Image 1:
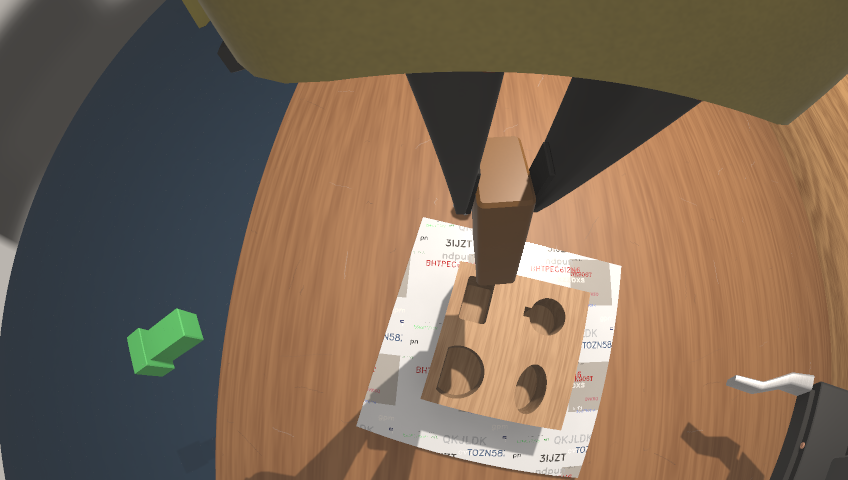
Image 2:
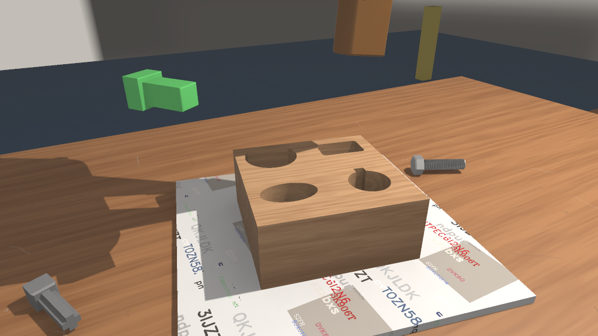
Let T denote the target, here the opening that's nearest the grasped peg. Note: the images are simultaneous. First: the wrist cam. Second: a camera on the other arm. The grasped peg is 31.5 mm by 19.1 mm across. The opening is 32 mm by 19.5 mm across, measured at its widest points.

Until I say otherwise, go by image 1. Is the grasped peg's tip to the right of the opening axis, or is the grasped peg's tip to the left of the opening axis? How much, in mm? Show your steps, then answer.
Tip at [493, 256], opening at [477, 299]
Gap along the axis ≈ 67.3 mm
Pushed straight in, it lands at [482, 287]
Its miss has a component of 5.6 px to the right
Scale that way ≈ 1.42 px/mm
Offset = 5.6 / 1.42 = 3.9 mm
=> Right, 3.9 mm
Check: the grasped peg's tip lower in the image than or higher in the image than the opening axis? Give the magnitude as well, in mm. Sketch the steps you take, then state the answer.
Tip at [493, 256], opening at [477, 299]
Gap along the axis ≈ 67.3 mm
Pushed straight in, it lands at [482, 287]
Its miss has a component of 12.4 px toward the top of the picture
Scale that way ≈ 1.39 px/mm
Offset = 12.4 / 1.39 = 8.9 mm
=> Higher, 8.9 mm
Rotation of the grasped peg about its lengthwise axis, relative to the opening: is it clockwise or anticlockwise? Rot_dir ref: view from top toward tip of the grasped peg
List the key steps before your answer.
Across its tip, its midline runs from [477, 257] to [509, 255]
Matched to the opening, that would run from [477, 253] to [509, 259]
So it's rolled about 18° anticlockwise
=> Anticlockwise
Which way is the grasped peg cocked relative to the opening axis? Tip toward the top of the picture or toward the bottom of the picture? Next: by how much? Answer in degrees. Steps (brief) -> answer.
Tip at [493, 256]
50 mm back along its center line: [498, 197]
If it were straight, that would be at [508, 212]
The difference has a component of 16.2 px toward the top of the picture
At about 2.4 px/mm, that's 16.2 / 2.4 = 6.8 mm
Its top leans asin(6.8 / 50) = 8° that way, so its tip points toward the bottom of the picture
=> Down, 8 deg
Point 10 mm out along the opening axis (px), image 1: [478, 296]
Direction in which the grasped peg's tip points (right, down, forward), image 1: [0.14, 0.49, 0.86]
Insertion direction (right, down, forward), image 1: [0.08, 0.37, 0.93]
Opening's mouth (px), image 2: [339, 147]
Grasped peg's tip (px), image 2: [358, 54]
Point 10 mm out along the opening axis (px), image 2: [340, 135]
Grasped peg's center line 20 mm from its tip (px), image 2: [362, 23]
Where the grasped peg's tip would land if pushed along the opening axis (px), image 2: [352, 147]
